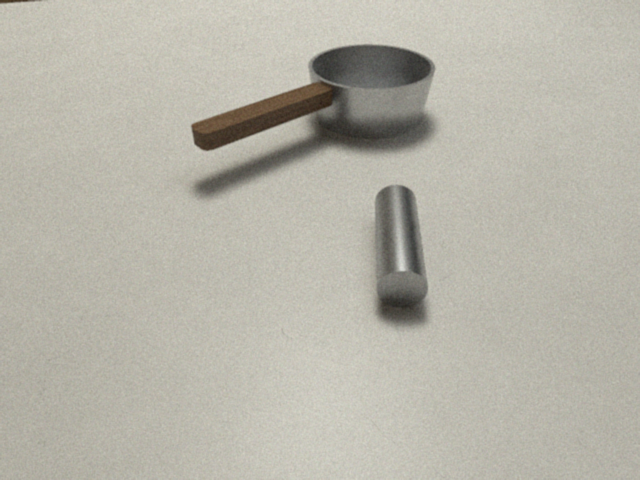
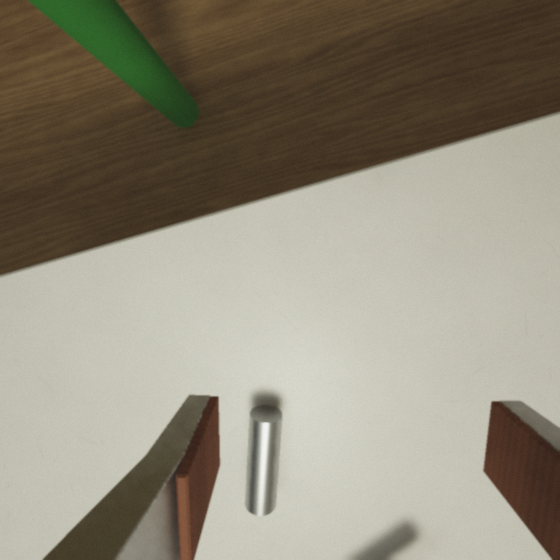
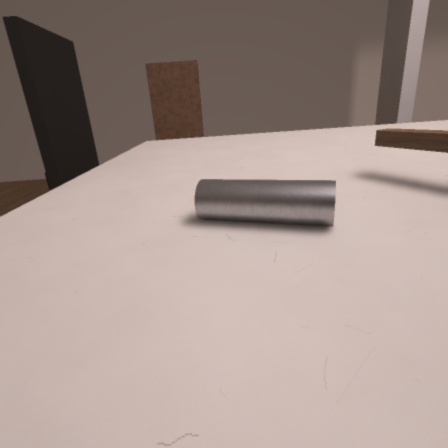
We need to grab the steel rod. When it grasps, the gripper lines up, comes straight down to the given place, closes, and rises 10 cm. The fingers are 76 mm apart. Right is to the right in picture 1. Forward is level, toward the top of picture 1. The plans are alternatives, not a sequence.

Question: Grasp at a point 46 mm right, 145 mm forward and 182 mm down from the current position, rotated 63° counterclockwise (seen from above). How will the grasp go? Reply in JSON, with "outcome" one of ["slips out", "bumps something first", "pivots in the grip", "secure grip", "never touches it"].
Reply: {"outcome": "bumps something first"}

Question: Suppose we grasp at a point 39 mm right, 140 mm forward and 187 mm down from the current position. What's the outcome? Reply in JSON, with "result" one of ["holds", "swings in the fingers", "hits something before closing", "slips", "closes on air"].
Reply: {"result": "holds"}

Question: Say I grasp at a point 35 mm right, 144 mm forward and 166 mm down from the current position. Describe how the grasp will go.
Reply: The fingers miss it, and close on air.

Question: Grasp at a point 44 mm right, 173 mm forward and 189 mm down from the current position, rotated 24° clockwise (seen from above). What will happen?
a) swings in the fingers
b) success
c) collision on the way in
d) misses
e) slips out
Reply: b

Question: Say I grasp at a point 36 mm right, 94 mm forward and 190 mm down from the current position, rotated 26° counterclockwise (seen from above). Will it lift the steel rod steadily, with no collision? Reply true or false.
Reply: false

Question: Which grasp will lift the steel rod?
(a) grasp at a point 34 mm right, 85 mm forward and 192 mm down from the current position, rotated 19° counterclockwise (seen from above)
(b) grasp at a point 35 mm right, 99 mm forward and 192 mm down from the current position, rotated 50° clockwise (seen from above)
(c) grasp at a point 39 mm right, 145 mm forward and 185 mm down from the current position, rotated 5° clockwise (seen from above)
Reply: (c)

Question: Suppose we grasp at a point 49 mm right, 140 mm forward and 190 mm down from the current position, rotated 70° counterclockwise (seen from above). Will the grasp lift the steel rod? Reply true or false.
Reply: false
